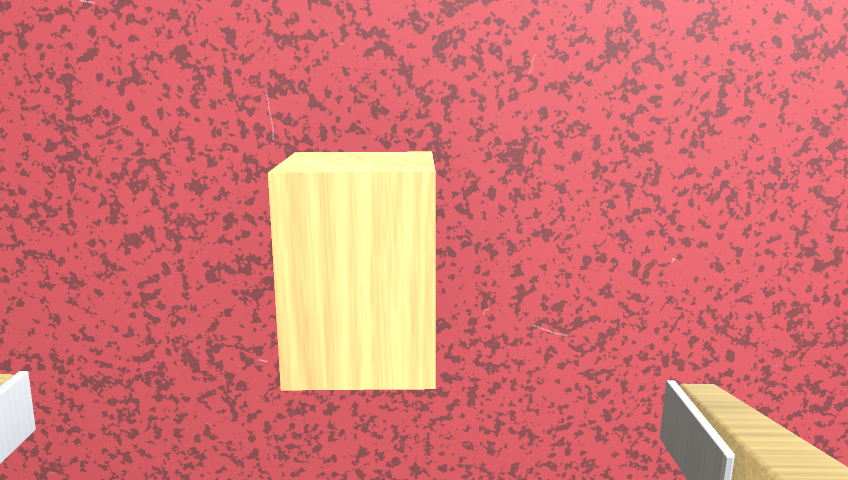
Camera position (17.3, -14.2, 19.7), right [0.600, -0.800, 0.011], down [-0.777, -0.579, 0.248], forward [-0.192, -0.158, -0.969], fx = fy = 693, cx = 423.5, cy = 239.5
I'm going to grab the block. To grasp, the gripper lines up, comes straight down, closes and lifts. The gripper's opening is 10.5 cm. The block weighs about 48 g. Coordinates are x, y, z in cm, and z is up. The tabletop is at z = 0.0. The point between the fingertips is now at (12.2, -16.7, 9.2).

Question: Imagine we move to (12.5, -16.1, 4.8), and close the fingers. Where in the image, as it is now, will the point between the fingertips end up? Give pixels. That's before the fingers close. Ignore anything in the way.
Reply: (357, 289)

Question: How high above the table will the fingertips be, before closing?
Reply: 4.8 cm

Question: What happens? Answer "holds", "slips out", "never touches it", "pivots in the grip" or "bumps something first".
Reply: never touches it

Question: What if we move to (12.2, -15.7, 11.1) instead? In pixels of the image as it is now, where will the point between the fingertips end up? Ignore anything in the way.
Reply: (281, 436)

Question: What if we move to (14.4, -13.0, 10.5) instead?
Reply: (214, 185)
